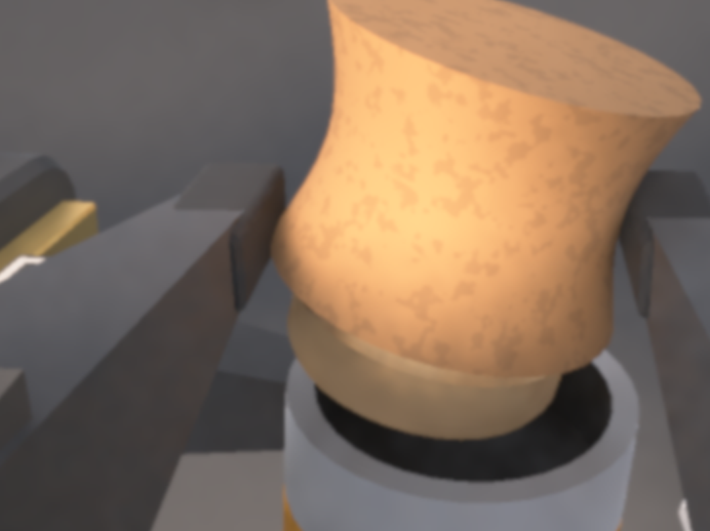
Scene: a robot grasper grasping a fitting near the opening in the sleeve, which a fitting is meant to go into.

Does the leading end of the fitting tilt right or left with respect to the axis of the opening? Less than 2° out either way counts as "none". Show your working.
Leading end at (421, 353)
30 mm back along its center line: (508, 68)
If it were straight, that would be at (445, 57)
The difference has a component of 63.7 px right
At about 11.39 px/mm, that's 63.7 / 11.39 = 5.6 mm
Its tail end leans asin(5.6 / 30) = 11° that way, so its leading end points left
=> Left
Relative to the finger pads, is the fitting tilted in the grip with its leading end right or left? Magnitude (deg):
Left, 15°
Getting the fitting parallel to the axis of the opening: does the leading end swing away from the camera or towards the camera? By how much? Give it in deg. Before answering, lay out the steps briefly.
If it were straight, the fitting would be seen about 58° from end-on
It's seen about 59° from end-on
Its tail end leans 59 - 58 = 1° away from the camera, so its leading end points towards the camera
=> Away, 1°
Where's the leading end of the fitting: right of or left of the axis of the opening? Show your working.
Leading end at (421, 353), opening at (465, 384)
Gap along the axis ≈ 2.5 mm
Pushed straight in, it lands at (420, 375)
Its miss has a component of 45.8 px left
Scale that way ≈ 10.13 px/mm
Offset = 45.8 / 10.13 = 4.5 mm
=> Left
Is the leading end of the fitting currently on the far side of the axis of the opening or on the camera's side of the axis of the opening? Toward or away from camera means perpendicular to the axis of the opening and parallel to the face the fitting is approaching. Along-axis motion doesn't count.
Far side
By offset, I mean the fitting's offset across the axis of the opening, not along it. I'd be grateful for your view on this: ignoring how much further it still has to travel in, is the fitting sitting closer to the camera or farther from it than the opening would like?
farther
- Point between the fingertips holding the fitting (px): (452, 199)
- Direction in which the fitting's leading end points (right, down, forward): [-0.28, 0.90, 0.32]
